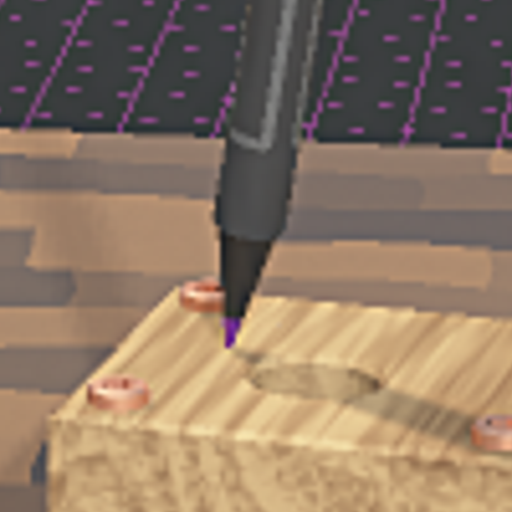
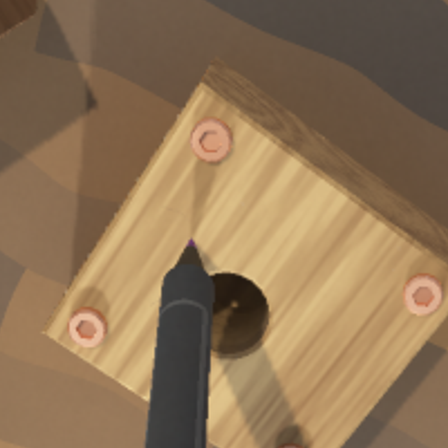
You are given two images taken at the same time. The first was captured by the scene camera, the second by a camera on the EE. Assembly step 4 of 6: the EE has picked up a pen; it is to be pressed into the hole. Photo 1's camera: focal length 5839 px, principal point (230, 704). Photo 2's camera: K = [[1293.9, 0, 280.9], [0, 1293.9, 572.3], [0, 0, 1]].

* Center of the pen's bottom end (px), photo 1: (228, 346)
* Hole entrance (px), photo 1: (316, 377)
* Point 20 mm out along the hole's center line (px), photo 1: (322, 183)
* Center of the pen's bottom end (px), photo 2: (191, 241)
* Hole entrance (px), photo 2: (226, 315)
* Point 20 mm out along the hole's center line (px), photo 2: (215, 361)
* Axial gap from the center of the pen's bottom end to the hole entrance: 0.2 mm
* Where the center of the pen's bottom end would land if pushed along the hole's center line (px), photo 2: (191, 240)
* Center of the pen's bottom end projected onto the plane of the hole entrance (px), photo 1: (228, 348)
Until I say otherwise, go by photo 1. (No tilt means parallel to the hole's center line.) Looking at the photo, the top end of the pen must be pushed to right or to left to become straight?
left
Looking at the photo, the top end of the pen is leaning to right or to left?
right
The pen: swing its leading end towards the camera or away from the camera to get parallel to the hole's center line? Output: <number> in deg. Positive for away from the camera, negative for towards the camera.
-10
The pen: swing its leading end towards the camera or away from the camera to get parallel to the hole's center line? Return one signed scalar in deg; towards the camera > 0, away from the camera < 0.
10
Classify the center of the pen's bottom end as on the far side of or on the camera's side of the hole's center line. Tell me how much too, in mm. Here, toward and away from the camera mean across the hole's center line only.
8.9 mm to the far side
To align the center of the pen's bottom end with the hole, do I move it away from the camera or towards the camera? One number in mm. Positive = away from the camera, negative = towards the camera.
-8.9
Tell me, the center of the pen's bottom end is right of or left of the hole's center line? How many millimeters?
8.9 mm left
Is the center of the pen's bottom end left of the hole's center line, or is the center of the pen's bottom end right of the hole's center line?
Left
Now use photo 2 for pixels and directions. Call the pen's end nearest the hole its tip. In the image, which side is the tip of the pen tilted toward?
Left
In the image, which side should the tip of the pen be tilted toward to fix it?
Right
